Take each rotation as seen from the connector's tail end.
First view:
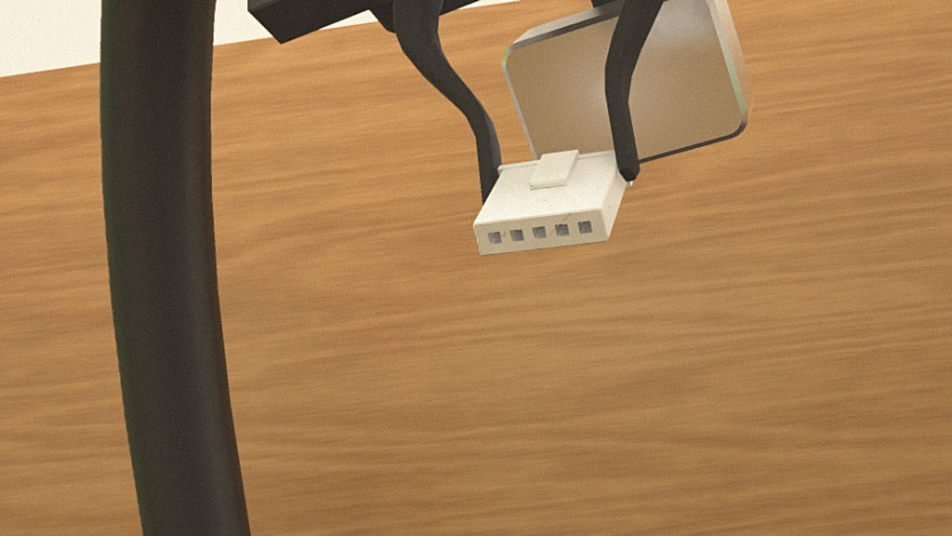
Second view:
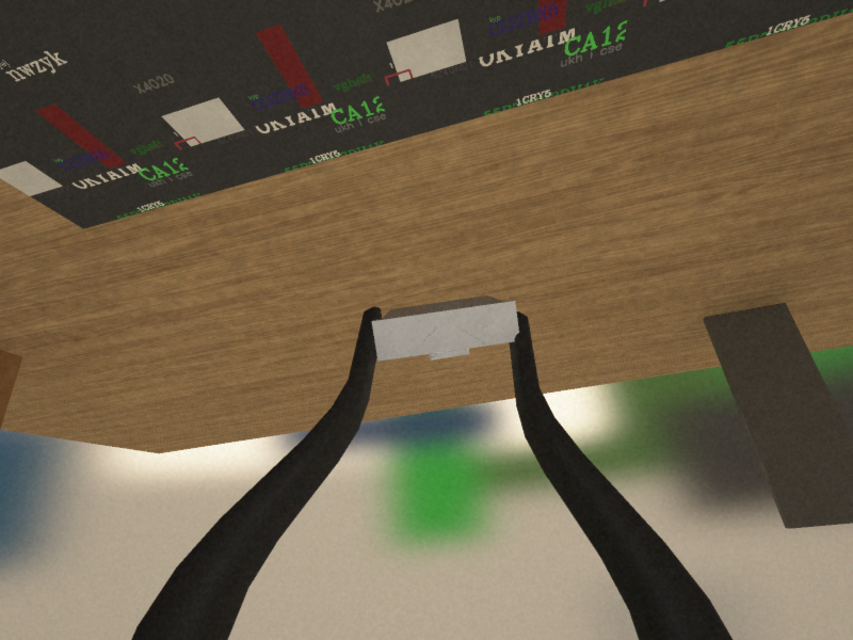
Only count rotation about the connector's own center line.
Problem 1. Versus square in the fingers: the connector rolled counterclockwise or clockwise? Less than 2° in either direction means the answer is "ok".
counterclockwise
